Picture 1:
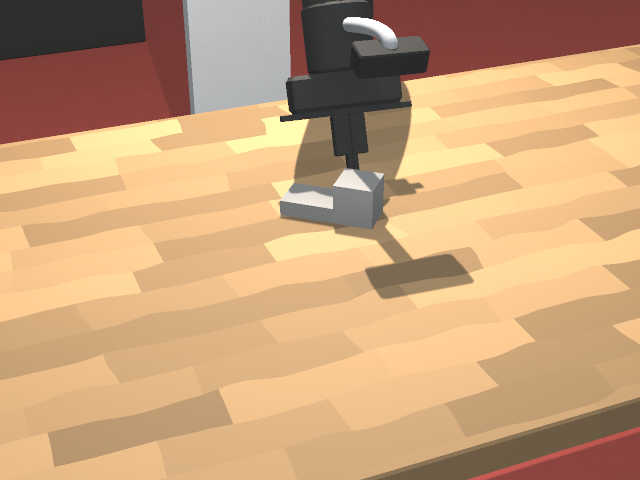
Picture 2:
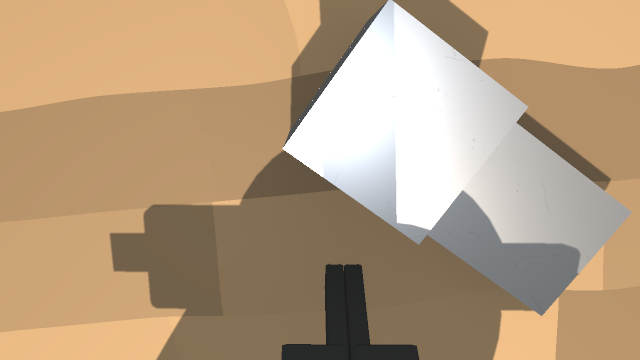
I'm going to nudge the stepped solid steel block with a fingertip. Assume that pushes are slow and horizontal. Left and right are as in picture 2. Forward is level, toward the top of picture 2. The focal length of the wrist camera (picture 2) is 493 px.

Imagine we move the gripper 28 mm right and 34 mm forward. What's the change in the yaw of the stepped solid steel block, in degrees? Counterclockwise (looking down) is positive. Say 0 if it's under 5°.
20

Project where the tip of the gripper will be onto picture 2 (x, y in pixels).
(444, 159)
